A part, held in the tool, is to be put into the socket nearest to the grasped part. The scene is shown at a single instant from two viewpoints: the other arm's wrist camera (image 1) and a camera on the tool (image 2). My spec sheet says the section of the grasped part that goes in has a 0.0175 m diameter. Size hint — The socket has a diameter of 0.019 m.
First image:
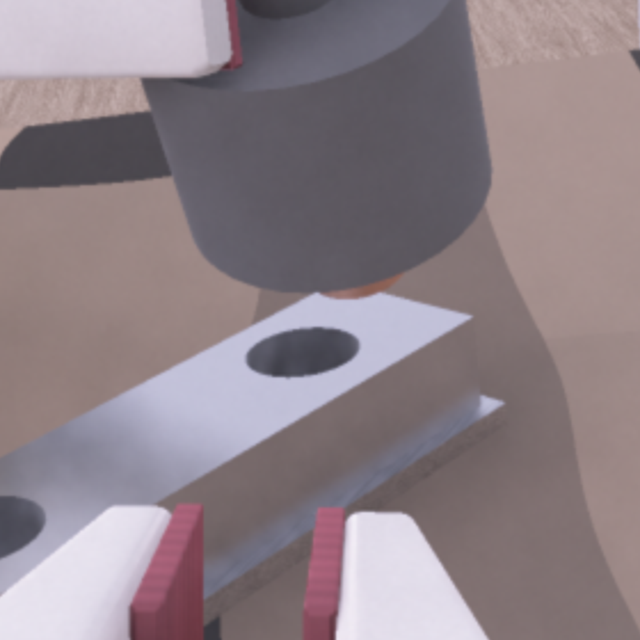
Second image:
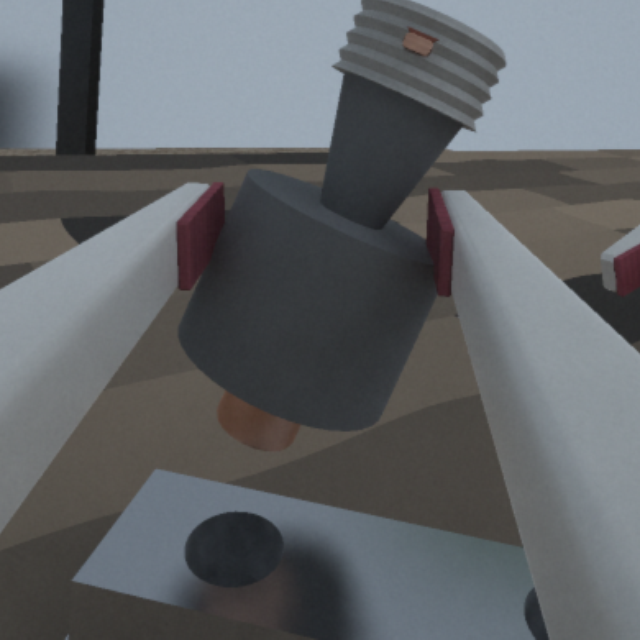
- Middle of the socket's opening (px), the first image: [302, 351]
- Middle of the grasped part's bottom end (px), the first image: [356, 263]
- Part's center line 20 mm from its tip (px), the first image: [332, 160]
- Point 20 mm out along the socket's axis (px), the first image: [286, 238]
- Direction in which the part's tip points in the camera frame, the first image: [0.17, 0.69, 0.71]
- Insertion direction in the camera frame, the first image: [0.11, 0.88, 0.45]
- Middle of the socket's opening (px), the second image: [235, 546]
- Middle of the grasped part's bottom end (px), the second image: [254, 426]
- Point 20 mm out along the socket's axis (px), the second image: [244, 453]
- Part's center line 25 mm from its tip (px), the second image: [303, 318]
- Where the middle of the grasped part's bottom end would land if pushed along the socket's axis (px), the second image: [247, 499]
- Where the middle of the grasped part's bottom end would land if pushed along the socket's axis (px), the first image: [369, 363]

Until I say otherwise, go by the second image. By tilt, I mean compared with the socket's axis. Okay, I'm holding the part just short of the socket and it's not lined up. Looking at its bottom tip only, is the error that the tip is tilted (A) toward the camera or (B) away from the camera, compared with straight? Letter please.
A

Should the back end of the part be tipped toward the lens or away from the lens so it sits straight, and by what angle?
Toward the lens, 5°

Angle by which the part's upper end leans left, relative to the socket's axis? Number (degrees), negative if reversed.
-18

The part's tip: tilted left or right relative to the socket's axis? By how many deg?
18° left

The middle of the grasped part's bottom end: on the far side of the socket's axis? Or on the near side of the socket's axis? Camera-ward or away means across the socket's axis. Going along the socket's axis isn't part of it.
Far side
